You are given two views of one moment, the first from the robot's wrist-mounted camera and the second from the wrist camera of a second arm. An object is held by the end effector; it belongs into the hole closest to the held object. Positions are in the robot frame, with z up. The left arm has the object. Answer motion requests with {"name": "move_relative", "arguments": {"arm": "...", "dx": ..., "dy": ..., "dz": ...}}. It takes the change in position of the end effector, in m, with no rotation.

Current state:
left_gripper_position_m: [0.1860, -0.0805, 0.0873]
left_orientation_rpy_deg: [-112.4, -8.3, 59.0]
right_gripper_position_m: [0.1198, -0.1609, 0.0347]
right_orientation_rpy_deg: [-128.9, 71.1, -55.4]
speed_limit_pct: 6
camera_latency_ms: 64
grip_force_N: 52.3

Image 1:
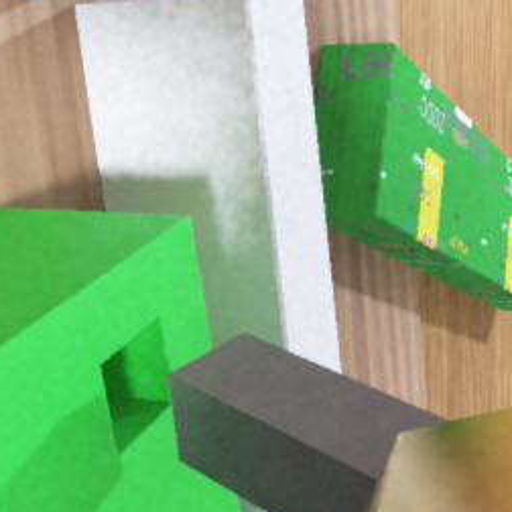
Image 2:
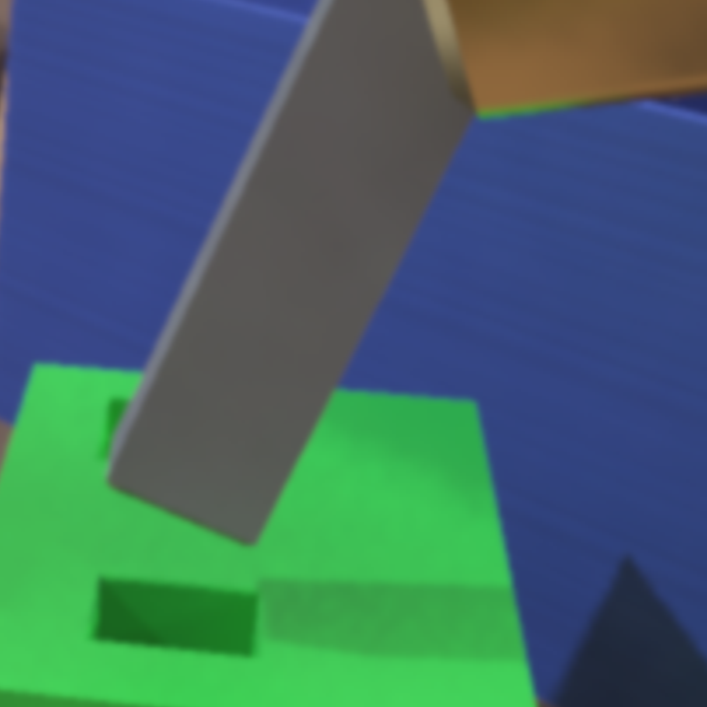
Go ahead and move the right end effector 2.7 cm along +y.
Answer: {"name": "move_relative", "arguments": {"arm": "right", "dx": 0.0000, "dy": 0.0270, "dz": 0.0000}}
